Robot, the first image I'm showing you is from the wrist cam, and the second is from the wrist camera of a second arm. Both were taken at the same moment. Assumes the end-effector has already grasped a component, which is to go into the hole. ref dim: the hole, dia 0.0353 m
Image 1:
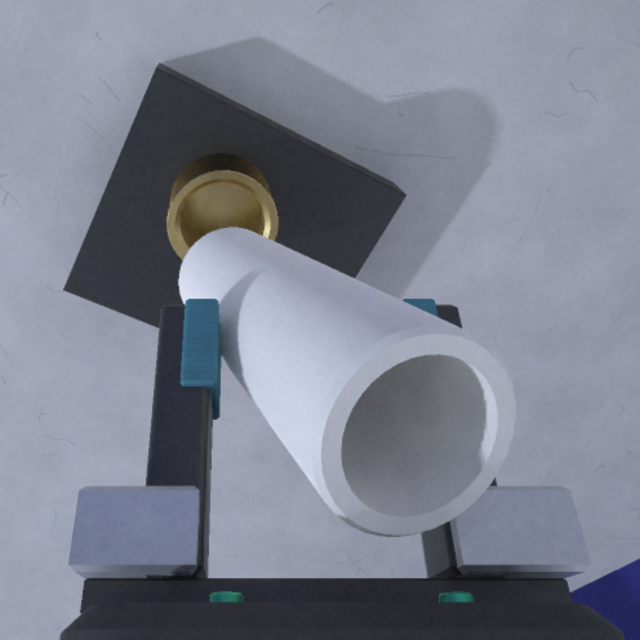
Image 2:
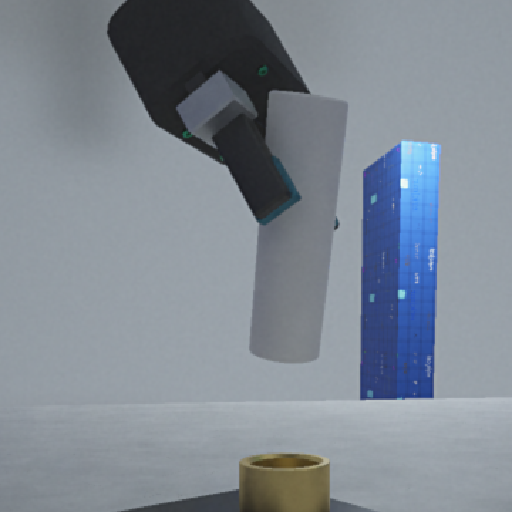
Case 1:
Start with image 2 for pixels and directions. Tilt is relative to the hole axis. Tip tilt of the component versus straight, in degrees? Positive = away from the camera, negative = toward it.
+16°

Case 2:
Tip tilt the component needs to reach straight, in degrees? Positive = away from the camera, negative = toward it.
-16°

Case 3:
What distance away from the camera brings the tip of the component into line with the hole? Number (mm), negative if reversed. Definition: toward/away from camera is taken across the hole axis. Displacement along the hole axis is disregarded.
1.1

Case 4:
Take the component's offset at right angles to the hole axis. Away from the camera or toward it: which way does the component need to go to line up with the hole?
away

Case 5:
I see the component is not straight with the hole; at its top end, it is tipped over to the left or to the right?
It is tipped to the right.

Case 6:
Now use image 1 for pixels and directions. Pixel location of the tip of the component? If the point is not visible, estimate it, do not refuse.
[231, 279]

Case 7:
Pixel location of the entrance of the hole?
[222, 225]

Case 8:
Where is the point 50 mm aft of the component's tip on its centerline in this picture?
[280, 320]

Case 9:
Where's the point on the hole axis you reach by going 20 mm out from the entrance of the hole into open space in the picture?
[224, 242]

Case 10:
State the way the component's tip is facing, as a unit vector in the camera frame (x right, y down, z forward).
[-0.27, -0.22, 0.94]

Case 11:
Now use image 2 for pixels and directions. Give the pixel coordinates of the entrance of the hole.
[284, 460]

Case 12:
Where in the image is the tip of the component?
[284, 351]

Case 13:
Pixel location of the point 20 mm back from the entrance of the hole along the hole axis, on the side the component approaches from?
[285, 421]

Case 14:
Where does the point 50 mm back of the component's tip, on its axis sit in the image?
[294, 250]

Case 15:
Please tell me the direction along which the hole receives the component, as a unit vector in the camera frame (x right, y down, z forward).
[-0.01, 0.99, 0.10]

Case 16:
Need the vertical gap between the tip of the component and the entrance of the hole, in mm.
55.1 mm

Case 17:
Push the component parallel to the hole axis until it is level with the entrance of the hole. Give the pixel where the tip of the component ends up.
[283, 461]

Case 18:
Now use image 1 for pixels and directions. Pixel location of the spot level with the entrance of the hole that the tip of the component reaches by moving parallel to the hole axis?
[225, 225]
